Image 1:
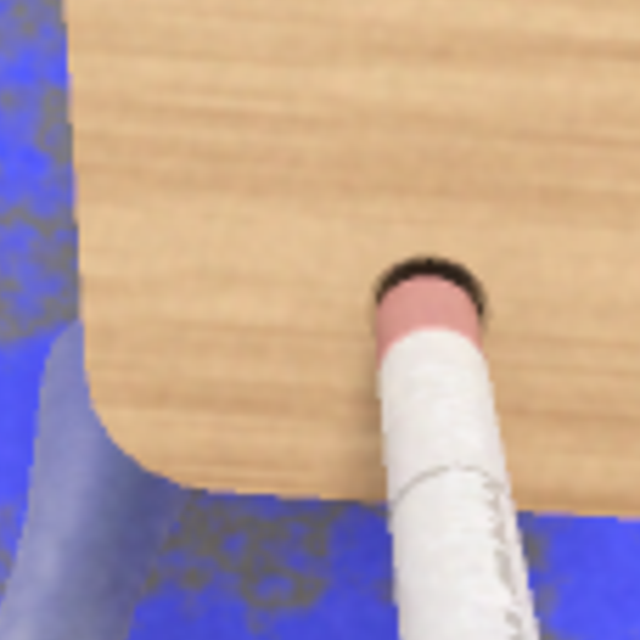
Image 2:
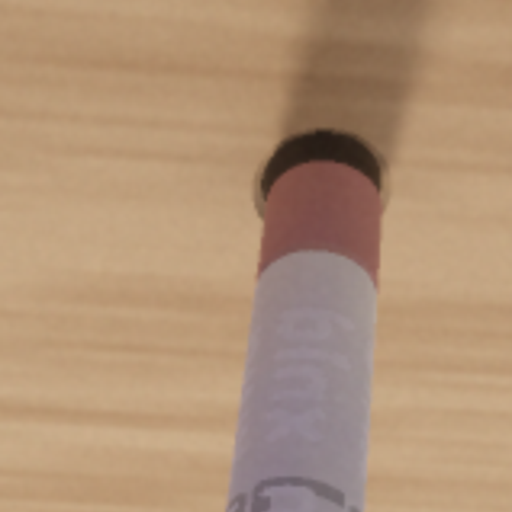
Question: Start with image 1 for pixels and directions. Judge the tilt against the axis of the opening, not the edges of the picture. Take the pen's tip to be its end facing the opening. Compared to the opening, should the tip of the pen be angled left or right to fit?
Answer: Right.
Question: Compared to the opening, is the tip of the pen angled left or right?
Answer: Left.
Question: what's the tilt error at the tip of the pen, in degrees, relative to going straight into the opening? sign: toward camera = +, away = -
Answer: -4°
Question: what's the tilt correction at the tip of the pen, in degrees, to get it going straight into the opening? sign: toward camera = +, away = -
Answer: +4°
